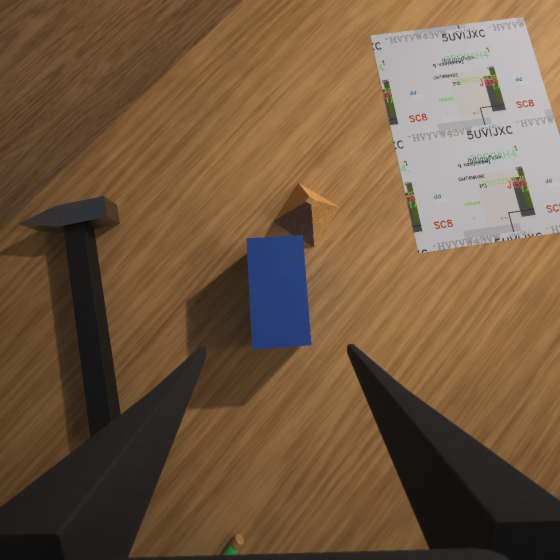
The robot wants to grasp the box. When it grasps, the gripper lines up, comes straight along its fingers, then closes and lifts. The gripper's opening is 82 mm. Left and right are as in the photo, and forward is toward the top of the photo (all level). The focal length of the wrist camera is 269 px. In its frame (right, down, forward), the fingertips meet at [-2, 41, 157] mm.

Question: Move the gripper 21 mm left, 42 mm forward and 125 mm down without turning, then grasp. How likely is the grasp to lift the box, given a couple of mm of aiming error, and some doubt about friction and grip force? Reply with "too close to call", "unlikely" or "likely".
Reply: unlikely

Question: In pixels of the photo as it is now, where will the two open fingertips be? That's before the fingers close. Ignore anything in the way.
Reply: [218, 294] and [295, 293]

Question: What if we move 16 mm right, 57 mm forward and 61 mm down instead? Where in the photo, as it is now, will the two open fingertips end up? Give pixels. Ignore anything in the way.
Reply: [247, 271] and [345, 269]

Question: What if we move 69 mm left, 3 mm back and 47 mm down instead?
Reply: [129, 346] and [239, 344]
